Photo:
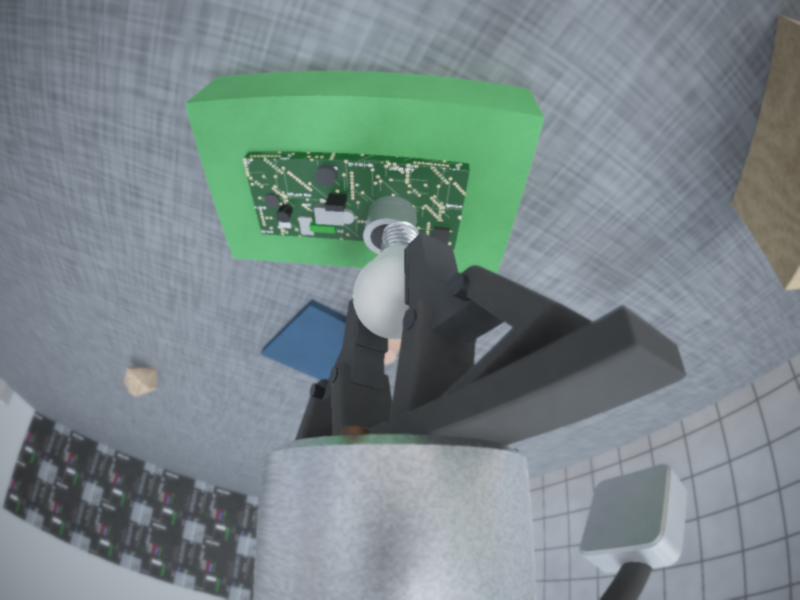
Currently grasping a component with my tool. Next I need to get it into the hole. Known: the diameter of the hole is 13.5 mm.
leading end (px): (401, 234)
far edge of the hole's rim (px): (387, 251)
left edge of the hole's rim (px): (370, 235)
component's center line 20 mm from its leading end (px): (397, 279)
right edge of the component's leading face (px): (418, 236)
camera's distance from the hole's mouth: 13.9 cm
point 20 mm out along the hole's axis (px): (382, 280)
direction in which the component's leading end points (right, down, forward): [0.05, -0.77, 0.64]
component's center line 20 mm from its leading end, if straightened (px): (395, 280)
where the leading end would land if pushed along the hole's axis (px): (402, 221)
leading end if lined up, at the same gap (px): (387, 251)

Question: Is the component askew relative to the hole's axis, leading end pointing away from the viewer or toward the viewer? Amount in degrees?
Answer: 1.3° away

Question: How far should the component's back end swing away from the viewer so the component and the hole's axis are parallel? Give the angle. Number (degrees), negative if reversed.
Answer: +1.3

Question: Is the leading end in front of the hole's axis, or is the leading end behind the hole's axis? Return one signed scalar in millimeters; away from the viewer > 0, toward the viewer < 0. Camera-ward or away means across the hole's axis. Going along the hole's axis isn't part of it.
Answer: -8

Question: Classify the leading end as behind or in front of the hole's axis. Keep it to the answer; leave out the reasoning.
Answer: in front
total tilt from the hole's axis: 2.1°
